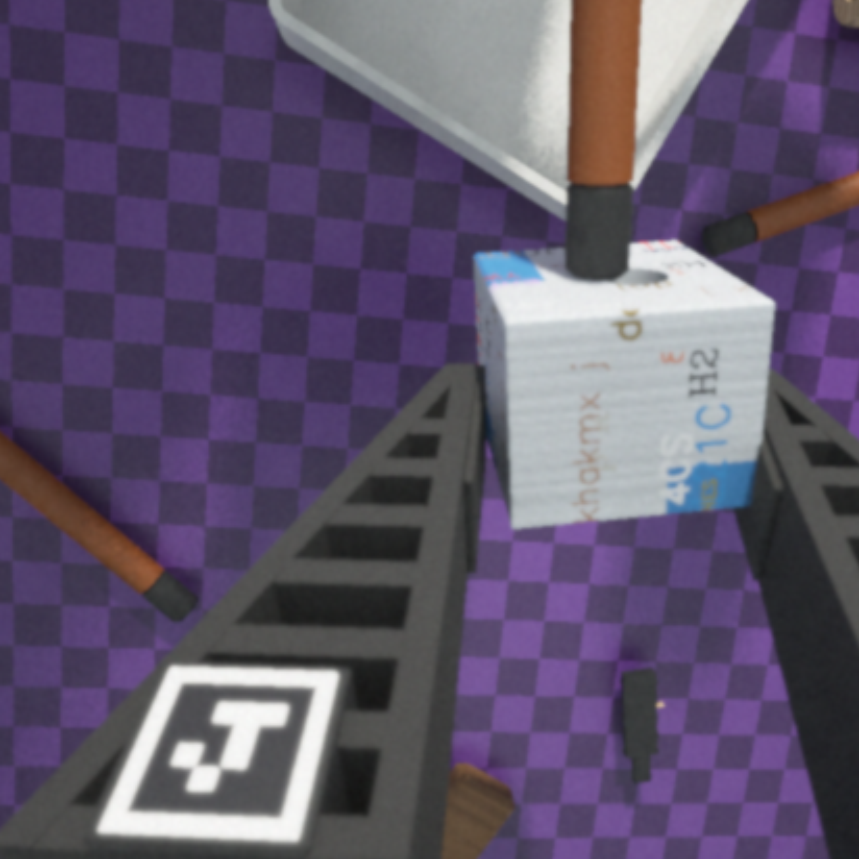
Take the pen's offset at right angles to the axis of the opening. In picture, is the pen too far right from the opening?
No

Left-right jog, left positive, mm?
-5.1 mm
